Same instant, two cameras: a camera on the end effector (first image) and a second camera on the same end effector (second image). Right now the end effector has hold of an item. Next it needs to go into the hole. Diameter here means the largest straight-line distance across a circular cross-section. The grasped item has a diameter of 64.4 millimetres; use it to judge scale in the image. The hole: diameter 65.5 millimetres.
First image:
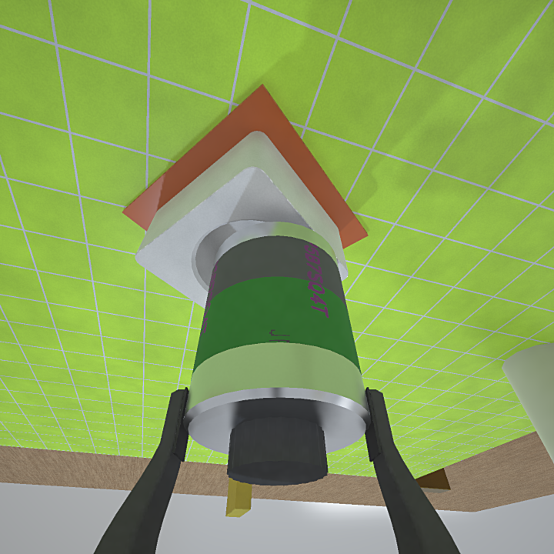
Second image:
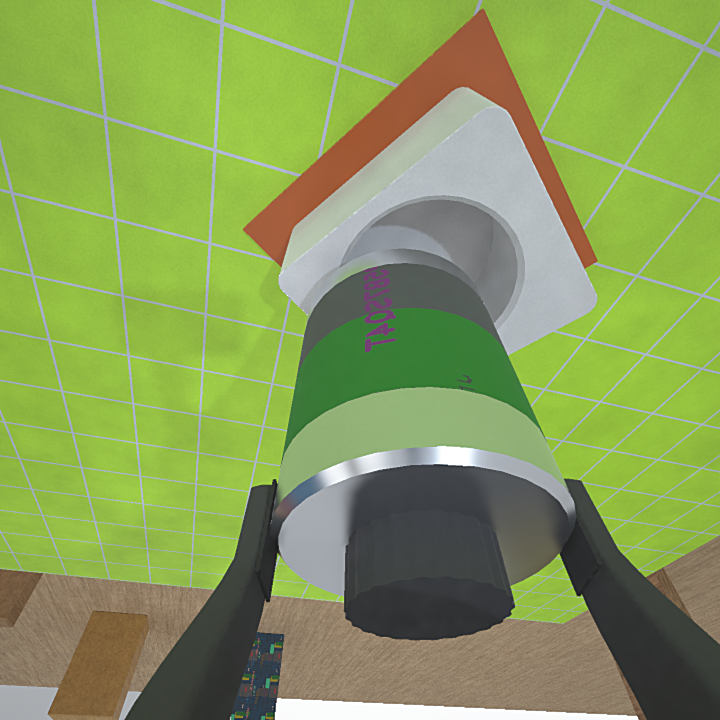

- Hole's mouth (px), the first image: (252, 269)
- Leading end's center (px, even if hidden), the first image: (275, 269)
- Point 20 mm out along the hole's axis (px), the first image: (250, 295)
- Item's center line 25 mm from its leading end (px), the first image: (276, 306)
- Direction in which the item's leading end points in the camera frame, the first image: [-0.01, -0.71, 0.70]
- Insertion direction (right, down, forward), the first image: [0.00, -0.71, 0.71]
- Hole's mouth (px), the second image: (429, 290)
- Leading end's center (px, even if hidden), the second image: (394, 328)
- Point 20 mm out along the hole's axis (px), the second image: (437, 321)
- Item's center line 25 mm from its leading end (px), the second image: (400, 373)
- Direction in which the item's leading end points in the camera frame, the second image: [0.00, -0.64, 0.77]
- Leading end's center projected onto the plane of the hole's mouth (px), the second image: (392, 313)
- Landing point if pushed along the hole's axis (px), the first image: (275, 256)
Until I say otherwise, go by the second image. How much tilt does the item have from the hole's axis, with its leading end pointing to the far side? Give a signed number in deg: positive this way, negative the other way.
1
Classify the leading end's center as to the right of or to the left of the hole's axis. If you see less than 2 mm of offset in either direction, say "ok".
Left
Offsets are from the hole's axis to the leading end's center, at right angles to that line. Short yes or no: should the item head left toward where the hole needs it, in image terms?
No
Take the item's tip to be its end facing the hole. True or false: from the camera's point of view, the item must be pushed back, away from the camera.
False
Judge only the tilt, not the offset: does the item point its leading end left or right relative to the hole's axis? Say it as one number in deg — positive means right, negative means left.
0
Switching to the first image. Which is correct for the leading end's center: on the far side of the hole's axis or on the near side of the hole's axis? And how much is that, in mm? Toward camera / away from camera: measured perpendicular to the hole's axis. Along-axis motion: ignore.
10.6 mm to the near side
